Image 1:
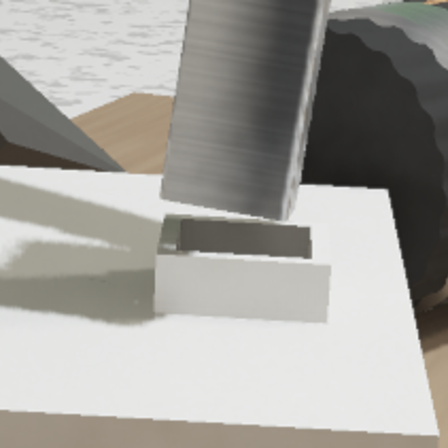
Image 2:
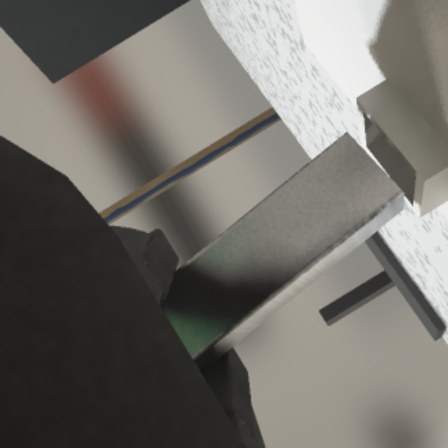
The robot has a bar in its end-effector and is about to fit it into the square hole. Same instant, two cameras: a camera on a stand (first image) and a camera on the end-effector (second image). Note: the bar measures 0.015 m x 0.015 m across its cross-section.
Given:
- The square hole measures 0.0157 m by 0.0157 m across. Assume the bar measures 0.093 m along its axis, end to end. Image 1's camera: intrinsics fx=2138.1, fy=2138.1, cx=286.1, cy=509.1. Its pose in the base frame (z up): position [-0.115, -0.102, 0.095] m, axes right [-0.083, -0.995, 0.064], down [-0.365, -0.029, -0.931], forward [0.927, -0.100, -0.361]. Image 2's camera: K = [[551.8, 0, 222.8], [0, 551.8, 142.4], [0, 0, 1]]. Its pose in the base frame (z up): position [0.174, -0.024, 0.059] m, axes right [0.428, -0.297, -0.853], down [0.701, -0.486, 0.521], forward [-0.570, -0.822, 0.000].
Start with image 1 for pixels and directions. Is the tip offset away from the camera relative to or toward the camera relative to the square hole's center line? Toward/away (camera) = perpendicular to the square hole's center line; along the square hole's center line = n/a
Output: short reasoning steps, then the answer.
Image 1: tip at (228, 203), square hole at (245, 238)
Image 2: tip at (376, 171), square hole at (388, 160)
Let g be the gap along the axis, d the offset away from image 1's camera, and s the offset to the right in image 1
s ≈ -2.2 mm
In image 1 it looks 3.9 mm out along the axis: 0.97 g + 0.24 d = 3.9
In image 2 it looks 0.6 mm across the axis (down is positive): 0.94 d + 0.34 s = 0.6
Solving: g = 3.7 mm, d = 1.4 mm
Answer: Away
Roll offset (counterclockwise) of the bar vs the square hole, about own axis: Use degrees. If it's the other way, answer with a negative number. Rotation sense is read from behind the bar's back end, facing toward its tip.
-5
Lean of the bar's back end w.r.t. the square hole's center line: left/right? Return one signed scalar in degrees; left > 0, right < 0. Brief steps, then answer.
Tip at (228, 203)
20 mm back along its center line: (256, 31)
If it were straight, that would be at (238, 31)
The difference has a component of 18.3 px right
At about 8.72 px/mm, that's 18.3 / 8.72 = 2.1 mm
Its back end leans asin(2.1 / 20) = 6° that way, so its tip points left
Answer: -6
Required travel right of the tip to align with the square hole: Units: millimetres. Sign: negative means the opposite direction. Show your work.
Tip at (228, 203), square hole at (245, 238)
Gap along the axis ≈ 3.7 mm
Pushed straight in, it lands at (227, 234)
Its miss has a component of 18.4 px left
Scale that way ≈ 8.48 px/mm
Offset = 18.4 / 8.48 = 2.2 mm
Answer: 2.2
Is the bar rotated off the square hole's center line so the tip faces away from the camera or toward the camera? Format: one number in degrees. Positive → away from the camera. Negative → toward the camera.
-6
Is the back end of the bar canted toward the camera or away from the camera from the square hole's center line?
Away
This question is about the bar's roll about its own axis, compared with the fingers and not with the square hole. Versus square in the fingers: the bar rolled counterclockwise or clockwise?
Counterclockwise
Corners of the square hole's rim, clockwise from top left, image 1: (181, 218), (310, 226), (312, 259), (175, 250)
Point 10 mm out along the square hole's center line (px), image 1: (250, 153)
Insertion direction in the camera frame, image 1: [-0.06, 0.93, 0.36]
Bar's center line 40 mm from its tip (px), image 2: (210, 305)
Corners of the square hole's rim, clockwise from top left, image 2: (363, 111), (416, 176), (412, 206), (366, 147)
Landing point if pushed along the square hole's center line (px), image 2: (393, 161)
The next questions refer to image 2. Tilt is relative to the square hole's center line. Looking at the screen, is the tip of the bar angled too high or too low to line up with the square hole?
Too high
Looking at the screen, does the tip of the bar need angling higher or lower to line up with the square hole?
Lower
